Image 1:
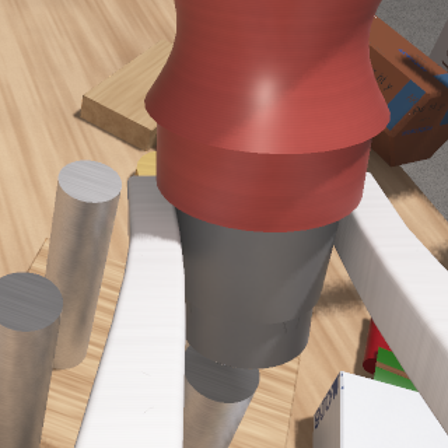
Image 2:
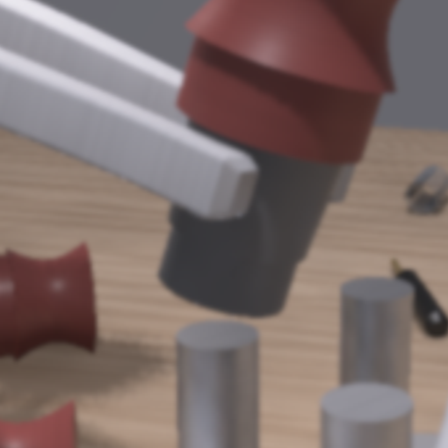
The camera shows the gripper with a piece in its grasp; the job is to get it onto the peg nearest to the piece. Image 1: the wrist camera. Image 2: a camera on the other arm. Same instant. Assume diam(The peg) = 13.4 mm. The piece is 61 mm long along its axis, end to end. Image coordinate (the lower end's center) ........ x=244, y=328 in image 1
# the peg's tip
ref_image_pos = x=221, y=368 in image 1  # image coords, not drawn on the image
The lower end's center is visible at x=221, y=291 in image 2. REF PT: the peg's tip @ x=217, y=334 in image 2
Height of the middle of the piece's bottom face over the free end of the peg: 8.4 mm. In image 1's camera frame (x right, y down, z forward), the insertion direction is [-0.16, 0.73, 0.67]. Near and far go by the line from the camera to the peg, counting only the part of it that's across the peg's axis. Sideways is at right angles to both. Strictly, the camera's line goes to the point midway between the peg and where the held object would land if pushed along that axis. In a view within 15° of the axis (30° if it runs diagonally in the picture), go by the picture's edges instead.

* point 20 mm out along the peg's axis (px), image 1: x=253, y=291
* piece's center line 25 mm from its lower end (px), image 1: x=256, y=194
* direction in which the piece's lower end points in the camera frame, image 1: [0.01, 0.87, 0.49]
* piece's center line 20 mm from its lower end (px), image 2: x=257, y=174
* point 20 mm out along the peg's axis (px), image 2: x=216, y=216
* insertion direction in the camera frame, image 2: [-0.04, 0.97, 0.25]
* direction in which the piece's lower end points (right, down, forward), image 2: [-0.32, 0.93, 0.20]
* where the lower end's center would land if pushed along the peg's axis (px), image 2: x=221, y=341
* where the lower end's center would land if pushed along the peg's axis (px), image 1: x=231, y=358
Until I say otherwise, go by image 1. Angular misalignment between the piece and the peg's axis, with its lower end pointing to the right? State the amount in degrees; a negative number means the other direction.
14
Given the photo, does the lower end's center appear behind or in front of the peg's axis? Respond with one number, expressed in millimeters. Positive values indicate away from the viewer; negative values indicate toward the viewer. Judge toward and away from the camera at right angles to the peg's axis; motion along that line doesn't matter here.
3
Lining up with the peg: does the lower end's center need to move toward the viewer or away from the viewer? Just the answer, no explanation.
toward
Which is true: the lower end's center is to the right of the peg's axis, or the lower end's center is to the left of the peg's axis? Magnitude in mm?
1 mm right
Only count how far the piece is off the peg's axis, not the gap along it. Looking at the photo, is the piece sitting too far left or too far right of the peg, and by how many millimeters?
Too far right, 1 mm
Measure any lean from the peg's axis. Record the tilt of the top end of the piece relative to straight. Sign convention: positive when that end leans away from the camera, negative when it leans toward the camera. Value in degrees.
9°
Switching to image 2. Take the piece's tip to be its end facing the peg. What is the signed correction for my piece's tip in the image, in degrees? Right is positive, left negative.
16°
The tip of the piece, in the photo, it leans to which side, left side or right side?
left
